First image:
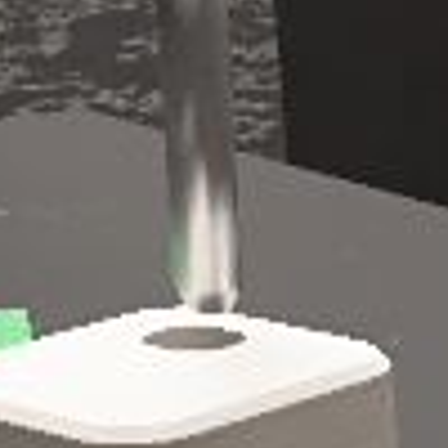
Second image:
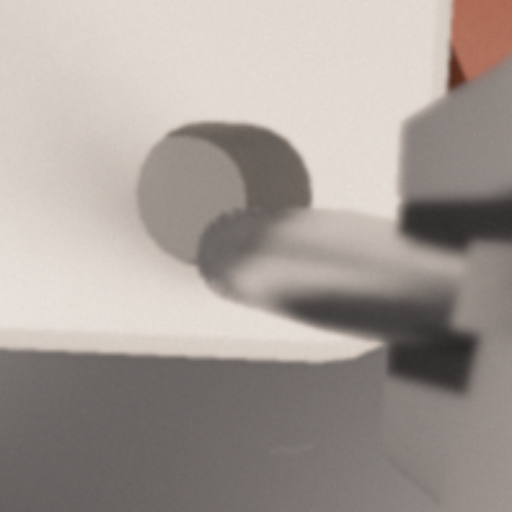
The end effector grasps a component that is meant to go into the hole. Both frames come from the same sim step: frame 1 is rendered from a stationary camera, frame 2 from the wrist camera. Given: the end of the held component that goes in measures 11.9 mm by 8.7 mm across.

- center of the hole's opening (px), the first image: (193, 338)
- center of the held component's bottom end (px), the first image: (209, 309)
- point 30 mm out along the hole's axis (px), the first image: (174, 143)
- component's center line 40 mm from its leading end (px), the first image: (194, 49)
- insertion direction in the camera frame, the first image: [0.01, 0.92, 0.38]
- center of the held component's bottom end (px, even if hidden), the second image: (253, 259)
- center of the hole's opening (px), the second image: (225, 195)
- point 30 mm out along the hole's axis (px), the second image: (289, 190)
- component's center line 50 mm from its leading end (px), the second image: (354, 275)
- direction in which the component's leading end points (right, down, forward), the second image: [-0.12, -0.16, 0.98]
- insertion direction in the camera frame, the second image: [-0.16, -0.15, 0.98]
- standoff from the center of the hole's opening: 3.0 mm
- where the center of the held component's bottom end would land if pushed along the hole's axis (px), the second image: (247, 258)
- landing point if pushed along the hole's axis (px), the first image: (211, 328)

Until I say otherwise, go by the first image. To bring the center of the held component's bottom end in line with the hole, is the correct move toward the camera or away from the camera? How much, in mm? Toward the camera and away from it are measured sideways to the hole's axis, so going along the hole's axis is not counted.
toward, 5.7 mm

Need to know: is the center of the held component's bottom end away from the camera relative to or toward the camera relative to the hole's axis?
away

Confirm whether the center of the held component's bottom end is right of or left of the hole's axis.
right

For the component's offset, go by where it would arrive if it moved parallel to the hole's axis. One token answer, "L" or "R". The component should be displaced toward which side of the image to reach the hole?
L

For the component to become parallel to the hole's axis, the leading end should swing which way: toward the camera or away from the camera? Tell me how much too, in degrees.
toward, 1.4°

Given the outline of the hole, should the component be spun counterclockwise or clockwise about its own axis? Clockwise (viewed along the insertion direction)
counterclockwise
